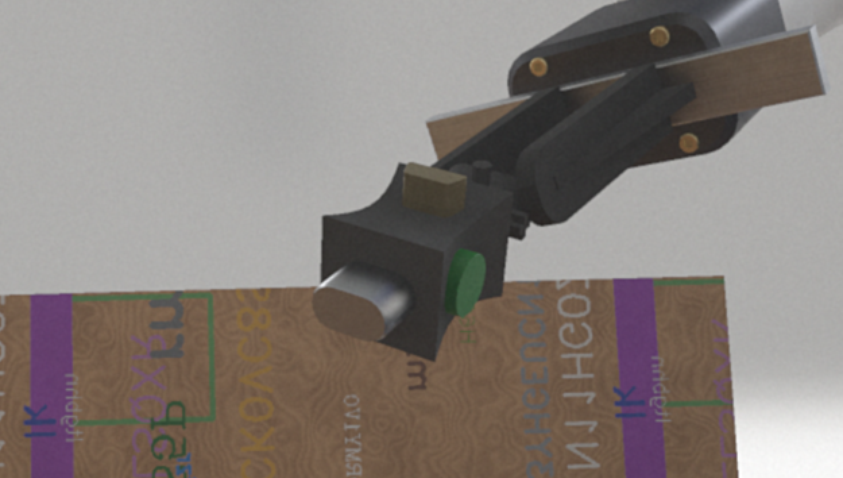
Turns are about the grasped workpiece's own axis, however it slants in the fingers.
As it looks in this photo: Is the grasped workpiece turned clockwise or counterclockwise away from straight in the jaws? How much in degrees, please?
25.1° clockwise

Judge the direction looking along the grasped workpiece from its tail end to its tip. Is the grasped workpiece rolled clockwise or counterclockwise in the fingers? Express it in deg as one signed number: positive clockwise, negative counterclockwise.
-25.1

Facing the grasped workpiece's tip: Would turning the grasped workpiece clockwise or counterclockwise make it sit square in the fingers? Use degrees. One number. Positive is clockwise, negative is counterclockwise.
-25.1

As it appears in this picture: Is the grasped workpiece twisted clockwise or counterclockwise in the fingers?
clockwise

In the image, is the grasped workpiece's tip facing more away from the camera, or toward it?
toward
